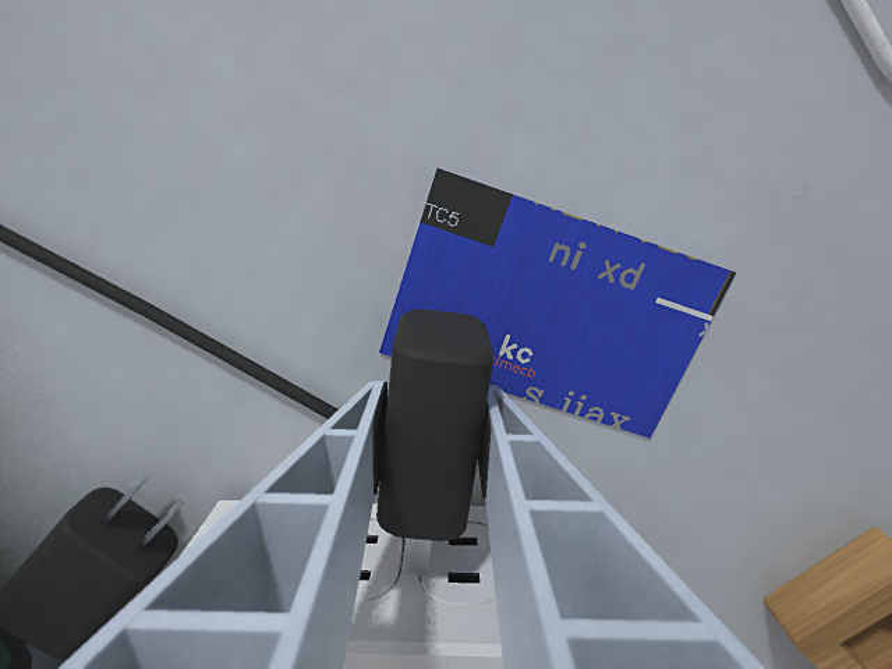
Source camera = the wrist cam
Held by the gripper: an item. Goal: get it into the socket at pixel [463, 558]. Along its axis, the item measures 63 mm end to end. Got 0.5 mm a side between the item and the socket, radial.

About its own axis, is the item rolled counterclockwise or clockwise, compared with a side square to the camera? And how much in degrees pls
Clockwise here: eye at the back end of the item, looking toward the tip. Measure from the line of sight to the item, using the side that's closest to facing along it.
3 degrees counterclockwise

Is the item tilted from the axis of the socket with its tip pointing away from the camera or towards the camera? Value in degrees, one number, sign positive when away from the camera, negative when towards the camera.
0

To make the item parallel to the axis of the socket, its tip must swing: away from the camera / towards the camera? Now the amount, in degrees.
0 degrees

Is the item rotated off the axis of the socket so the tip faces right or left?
left

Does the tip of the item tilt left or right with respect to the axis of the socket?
left

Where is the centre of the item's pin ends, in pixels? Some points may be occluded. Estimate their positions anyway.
[415, 554]

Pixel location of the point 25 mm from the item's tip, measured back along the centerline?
[425, 473]

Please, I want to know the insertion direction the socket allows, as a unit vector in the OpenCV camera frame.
[-0.01, 0.96, 0.29]

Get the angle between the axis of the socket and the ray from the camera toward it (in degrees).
47

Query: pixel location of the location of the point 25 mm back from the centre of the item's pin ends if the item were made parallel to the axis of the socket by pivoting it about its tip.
[415, 473]

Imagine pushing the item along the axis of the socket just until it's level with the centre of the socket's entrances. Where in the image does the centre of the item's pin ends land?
[415, 559]
